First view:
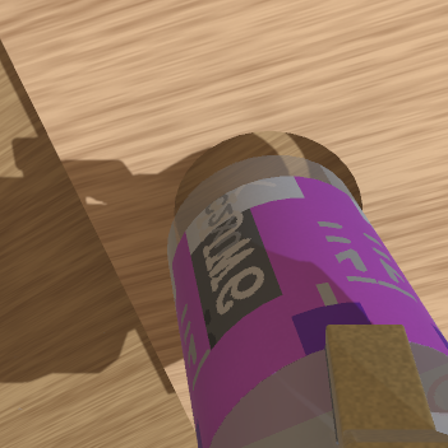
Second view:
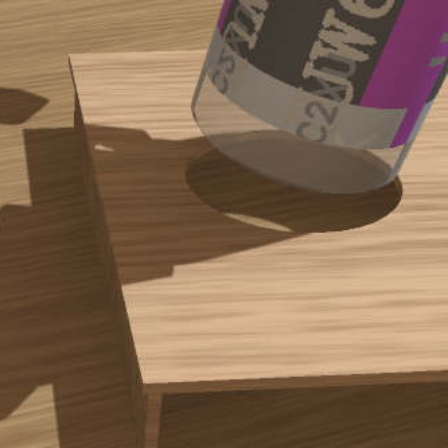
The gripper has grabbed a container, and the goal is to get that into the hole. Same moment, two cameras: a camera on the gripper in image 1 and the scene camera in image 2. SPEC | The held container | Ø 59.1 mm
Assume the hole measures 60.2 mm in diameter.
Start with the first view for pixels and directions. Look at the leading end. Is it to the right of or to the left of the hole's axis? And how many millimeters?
2 mm left
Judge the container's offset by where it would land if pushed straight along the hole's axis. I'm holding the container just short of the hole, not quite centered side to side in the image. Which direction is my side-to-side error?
Leftward.
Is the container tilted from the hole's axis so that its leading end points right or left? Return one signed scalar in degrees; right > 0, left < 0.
-12.1
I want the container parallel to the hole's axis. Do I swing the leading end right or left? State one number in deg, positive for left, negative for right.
-12.1
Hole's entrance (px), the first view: [268, 215]
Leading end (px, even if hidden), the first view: [263, 238]
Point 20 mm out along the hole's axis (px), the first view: [269, 252]
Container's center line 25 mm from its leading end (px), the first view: [284, 289]
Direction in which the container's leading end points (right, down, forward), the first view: [-0.21, -0.41, 0.89]
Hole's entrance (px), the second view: [291, 177]
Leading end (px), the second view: [292, 137]
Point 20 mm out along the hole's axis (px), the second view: [302, 111]
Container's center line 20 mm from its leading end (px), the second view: [319, 71]
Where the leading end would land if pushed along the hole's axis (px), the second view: [286, 176]
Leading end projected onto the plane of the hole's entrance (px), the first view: [263, 216]
